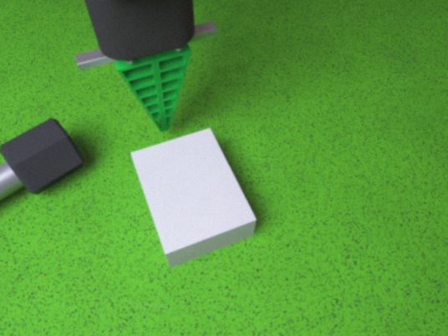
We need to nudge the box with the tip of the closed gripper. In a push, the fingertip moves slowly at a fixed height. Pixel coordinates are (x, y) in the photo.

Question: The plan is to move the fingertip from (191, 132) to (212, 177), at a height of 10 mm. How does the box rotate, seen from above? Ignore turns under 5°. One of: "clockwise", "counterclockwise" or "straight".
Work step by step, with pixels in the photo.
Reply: In the photo, it goes mostly down.
The center of mass is at (191, 193).
The push's line passes right of the center of mass.
Pushing down, right of the center of mass, turns it clockwise.
Answer: clockwise
